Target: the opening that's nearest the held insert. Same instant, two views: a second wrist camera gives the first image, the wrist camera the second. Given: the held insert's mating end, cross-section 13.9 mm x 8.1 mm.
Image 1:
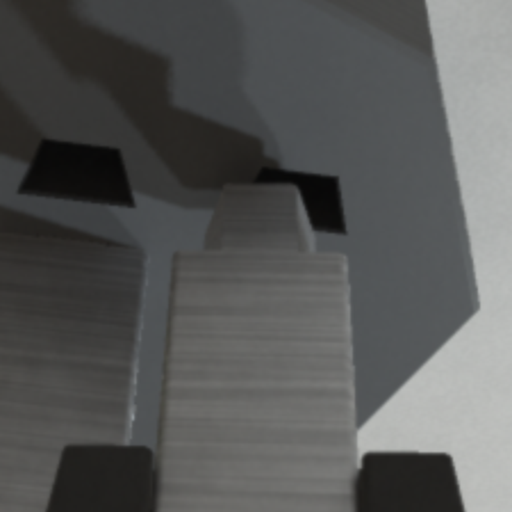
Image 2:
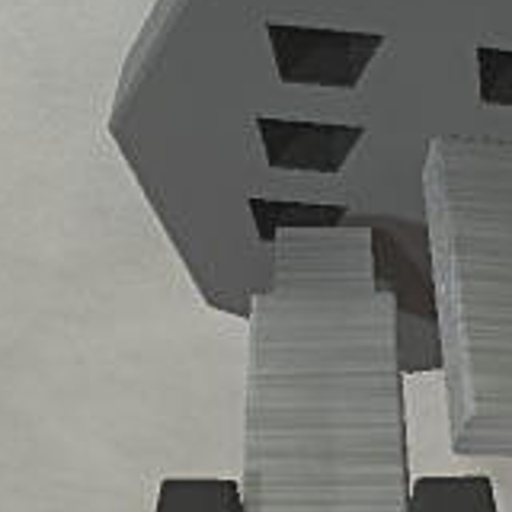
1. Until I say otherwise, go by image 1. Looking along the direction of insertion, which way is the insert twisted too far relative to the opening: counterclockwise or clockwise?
counterclockwise
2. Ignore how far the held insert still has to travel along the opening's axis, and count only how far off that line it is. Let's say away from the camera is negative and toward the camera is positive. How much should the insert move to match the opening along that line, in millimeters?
-1 mm
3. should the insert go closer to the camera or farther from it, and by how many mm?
farther from the camera, 1 mm
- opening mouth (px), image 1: [294, 200]
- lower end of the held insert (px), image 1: [260, 208]
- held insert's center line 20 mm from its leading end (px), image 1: [258, 320]
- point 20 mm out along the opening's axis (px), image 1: [295, 309]
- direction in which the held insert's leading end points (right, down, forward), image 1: [0.03, -0.67, 0.74]
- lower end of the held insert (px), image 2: [323, 244]
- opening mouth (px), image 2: [295, 223]
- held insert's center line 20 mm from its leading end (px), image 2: [324, 352]
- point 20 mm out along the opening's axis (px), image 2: [293, 328]
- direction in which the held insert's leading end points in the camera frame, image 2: [-0.01, -0.72, 0.69]
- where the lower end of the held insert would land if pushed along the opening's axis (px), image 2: [323, 228]
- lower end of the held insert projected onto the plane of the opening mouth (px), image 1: [260, 191]
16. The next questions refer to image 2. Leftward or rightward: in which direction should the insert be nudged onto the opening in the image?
Leftward
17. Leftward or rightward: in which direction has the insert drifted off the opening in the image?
Rightward
